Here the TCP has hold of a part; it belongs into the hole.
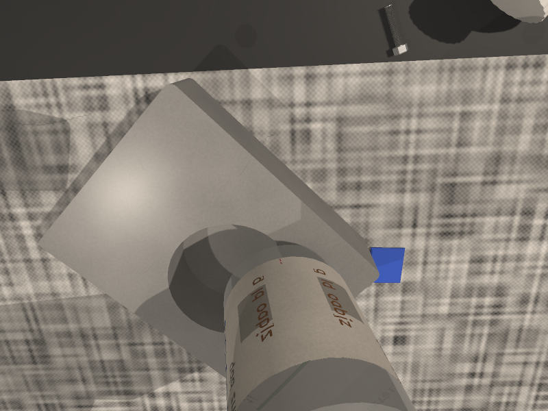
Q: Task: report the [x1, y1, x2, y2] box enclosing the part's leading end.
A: [229, 247, 336, 339]
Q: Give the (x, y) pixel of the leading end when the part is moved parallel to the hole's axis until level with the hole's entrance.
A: [283, 287]
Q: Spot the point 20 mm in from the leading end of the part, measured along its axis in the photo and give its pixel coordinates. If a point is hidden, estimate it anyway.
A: [293, 330]
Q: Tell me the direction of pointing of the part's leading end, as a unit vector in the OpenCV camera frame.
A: [-0.14, -0.37, 0.92]
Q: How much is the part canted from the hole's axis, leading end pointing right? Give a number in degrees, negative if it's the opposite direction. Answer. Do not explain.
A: -9
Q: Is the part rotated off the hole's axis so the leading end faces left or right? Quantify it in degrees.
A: 9° left
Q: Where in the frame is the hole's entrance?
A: [231, 282]
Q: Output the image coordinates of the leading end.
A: [283, 295]
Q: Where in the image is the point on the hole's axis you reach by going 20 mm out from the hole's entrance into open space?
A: [224, 314]
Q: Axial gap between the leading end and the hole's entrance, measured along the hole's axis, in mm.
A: 5.8 mm
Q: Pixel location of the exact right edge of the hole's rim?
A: [294, 288]
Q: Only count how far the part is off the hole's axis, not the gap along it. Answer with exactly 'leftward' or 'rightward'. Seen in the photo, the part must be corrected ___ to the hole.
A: leftward
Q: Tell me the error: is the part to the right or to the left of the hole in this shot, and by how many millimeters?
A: To the right, 20.7 millimeters
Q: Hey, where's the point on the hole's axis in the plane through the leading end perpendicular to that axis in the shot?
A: [229, 290]
